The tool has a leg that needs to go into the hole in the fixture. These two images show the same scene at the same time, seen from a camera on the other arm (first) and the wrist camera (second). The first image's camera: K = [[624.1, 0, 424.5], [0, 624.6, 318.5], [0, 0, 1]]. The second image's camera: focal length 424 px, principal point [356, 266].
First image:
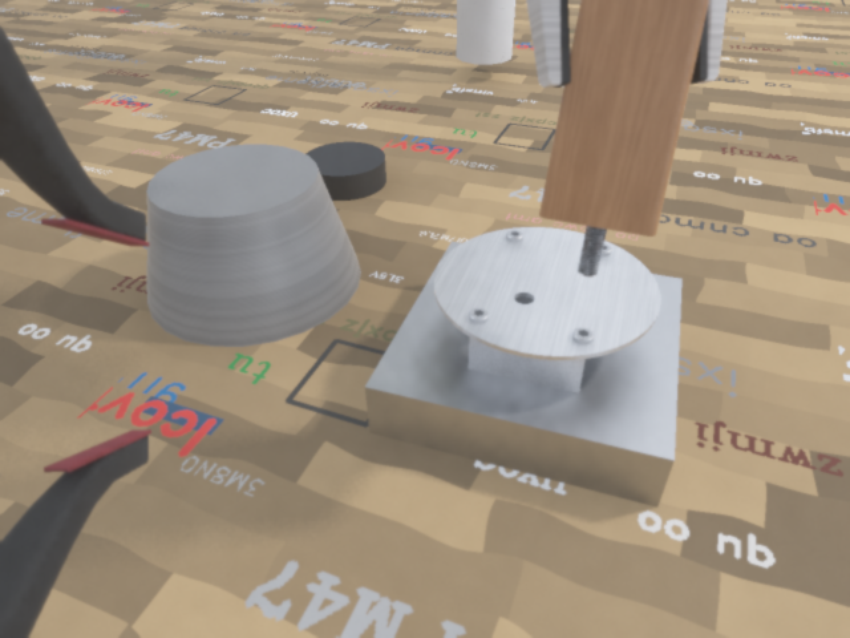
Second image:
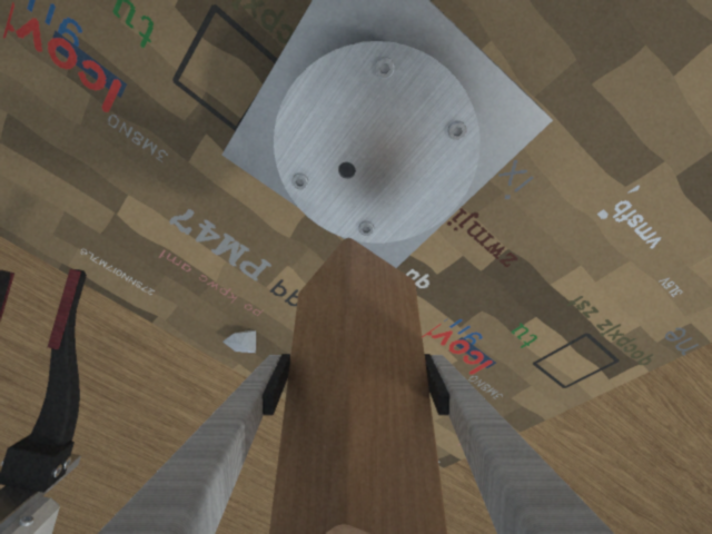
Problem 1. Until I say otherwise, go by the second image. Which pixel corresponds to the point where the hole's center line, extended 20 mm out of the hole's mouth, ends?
[340, 192]
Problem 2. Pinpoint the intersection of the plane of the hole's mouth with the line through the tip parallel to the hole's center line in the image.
[361, 226]
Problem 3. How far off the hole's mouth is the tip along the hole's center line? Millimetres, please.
25.0 mm
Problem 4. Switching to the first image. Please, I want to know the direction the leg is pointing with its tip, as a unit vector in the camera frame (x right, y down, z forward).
[-0.05, 0.84, 0.53]
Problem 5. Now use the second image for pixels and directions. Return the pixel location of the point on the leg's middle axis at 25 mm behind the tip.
[356, 297]
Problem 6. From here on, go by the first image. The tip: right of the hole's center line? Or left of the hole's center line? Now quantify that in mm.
18.2 mm right
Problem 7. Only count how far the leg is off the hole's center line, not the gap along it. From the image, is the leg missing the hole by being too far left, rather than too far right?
No
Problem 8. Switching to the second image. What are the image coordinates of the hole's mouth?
[346, 170]
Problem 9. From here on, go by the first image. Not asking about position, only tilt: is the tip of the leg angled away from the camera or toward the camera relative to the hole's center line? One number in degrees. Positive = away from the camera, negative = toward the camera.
-6
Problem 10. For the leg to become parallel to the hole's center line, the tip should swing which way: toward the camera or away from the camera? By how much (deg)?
6° away
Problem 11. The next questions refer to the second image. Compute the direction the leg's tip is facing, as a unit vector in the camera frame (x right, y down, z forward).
[0.00, -0.52, 0.85]
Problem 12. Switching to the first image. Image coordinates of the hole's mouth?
[524, 298]
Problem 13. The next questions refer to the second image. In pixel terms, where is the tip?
[356, 259]
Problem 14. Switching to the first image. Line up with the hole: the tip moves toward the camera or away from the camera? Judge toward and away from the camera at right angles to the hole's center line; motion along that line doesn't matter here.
away
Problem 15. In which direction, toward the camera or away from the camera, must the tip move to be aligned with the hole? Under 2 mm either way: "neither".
away
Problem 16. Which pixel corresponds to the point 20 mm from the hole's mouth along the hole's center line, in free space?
[529, 248]
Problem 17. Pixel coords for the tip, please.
[587, 272]
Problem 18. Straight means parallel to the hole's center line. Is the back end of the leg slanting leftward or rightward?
It slants rightward.
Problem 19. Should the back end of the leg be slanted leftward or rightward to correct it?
It should be slanted leftward.
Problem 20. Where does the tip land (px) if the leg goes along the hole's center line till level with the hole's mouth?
[575, 338]
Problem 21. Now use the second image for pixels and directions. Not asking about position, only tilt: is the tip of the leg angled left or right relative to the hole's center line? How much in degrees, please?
4° left
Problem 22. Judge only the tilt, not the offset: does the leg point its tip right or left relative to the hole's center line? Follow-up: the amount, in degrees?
4° left
